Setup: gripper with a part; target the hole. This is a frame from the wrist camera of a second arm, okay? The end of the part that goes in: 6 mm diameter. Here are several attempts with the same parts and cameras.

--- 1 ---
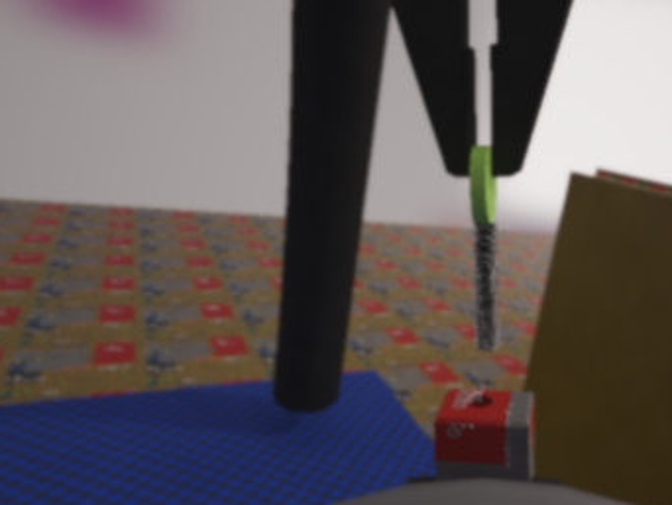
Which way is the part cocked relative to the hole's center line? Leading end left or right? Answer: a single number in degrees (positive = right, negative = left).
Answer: 0

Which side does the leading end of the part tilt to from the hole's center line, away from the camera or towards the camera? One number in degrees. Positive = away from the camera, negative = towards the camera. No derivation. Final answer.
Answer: 0

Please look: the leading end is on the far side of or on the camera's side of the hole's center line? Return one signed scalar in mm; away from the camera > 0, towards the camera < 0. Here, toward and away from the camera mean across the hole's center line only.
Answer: 0.9

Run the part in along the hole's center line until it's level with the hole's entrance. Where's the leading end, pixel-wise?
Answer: [487, 399]

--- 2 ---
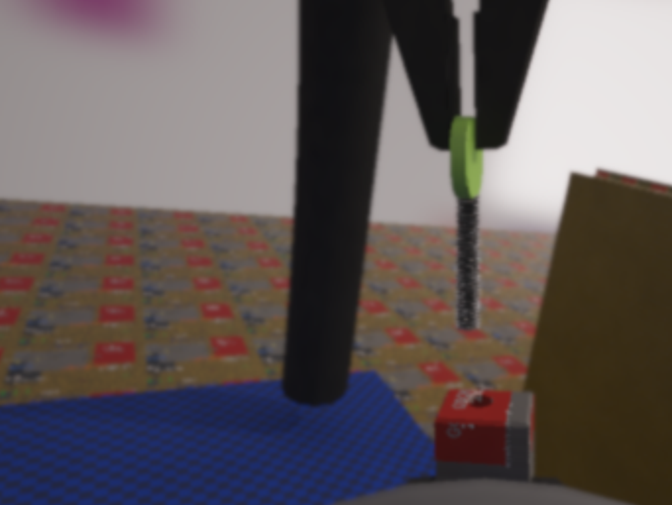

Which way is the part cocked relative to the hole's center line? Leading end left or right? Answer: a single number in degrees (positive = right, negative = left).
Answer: -1

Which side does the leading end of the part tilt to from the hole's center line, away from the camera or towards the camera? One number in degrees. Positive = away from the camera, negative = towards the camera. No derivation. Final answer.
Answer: -1

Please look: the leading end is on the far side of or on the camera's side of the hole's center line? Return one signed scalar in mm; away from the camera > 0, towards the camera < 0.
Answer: -2.1

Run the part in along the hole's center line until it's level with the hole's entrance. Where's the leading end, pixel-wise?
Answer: [469, 405]

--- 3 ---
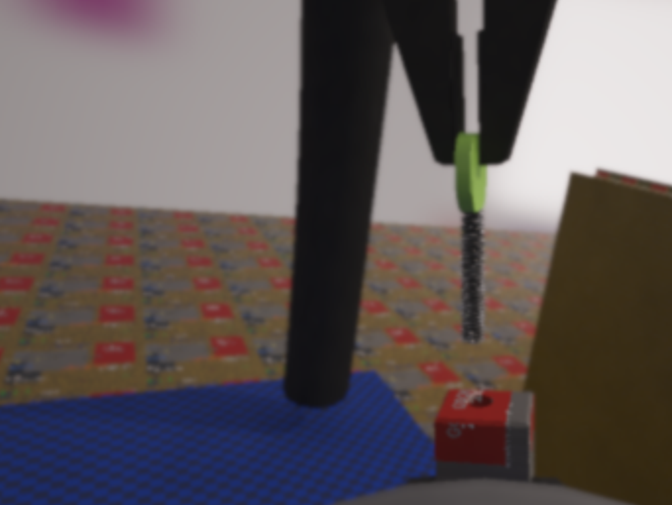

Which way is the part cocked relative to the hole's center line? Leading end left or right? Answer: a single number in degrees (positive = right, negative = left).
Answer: -1

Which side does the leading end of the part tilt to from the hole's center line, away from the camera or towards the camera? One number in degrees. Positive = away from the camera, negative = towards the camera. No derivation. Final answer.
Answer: -3

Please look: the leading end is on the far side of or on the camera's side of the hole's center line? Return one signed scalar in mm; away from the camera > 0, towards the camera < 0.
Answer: -1.7

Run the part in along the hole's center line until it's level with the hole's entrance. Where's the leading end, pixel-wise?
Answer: [474, 404]

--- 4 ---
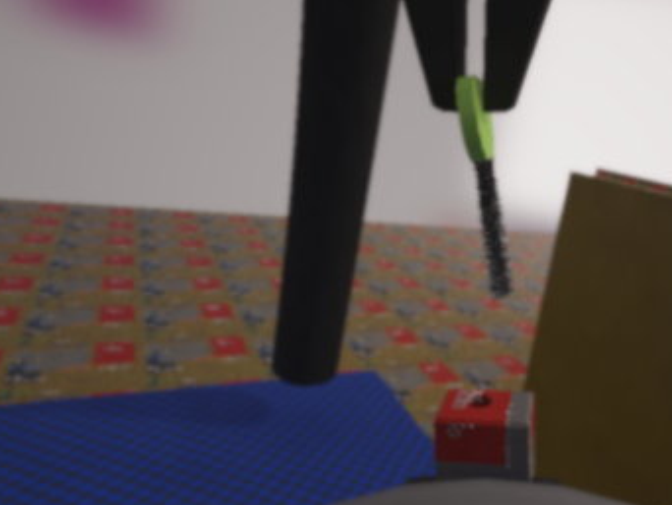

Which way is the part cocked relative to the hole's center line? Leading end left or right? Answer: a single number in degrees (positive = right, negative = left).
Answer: 8

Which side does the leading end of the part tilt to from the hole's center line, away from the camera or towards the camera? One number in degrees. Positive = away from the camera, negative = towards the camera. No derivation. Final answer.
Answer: -2

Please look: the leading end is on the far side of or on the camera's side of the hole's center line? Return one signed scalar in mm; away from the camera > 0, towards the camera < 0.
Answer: -5.1

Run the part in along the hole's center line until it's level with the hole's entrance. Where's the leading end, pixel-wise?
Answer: [504, 410]

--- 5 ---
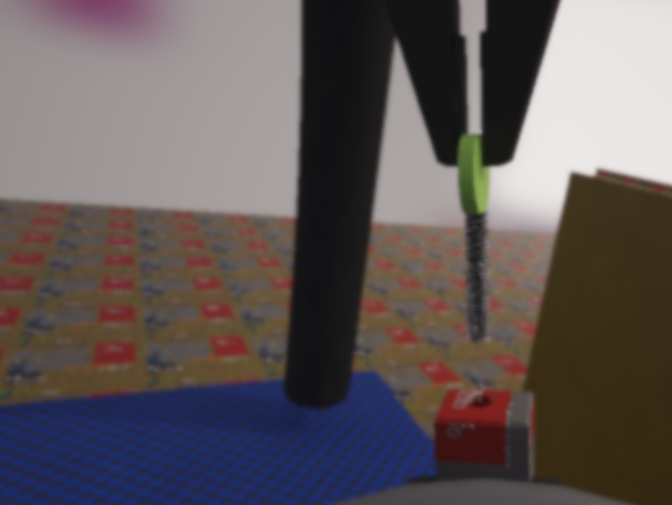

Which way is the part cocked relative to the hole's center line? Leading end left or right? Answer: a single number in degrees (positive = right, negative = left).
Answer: 0

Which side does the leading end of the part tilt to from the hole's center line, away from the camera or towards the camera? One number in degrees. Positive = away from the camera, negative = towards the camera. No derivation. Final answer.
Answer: 0

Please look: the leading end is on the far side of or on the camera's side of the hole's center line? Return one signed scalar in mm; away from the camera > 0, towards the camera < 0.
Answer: 0.0

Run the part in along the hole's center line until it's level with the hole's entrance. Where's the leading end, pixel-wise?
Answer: [479, 401]
